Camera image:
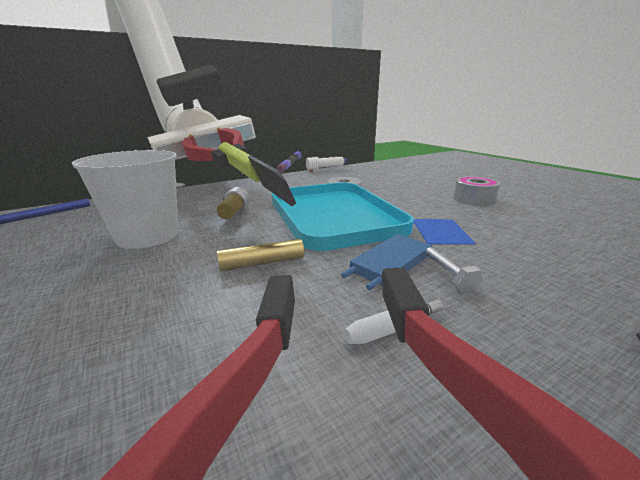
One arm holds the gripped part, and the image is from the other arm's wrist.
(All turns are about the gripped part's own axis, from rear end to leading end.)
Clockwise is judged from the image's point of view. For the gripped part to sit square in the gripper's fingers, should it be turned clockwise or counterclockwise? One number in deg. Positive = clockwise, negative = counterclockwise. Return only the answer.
12
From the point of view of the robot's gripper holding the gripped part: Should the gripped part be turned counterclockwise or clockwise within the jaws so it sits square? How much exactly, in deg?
Counterclockwise, 12°
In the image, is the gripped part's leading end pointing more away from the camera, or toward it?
Toward
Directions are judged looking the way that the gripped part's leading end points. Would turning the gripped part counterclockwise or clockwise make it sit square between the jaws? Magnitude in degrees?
Counterclockwise, 12°
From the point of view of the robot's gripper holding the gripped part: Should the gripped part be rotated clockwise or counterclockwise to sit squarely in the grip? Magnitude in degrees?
Counterclockwise, 12°
